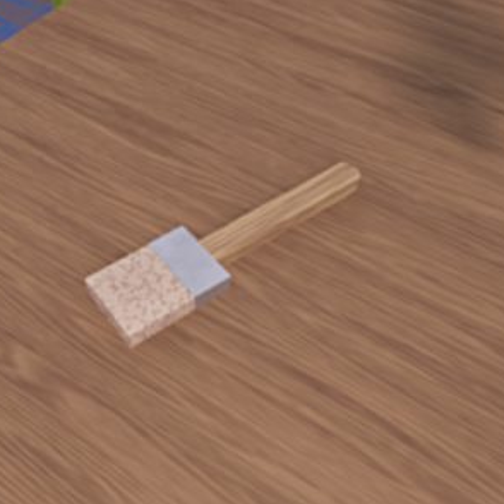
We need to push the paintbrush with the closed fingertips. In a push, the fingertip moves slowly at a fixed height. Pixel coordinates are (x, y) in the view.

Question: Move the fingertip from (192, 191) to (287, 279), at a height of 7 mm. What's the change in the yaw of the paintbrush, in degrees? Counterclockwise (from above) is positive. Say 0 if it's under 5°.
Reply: -40
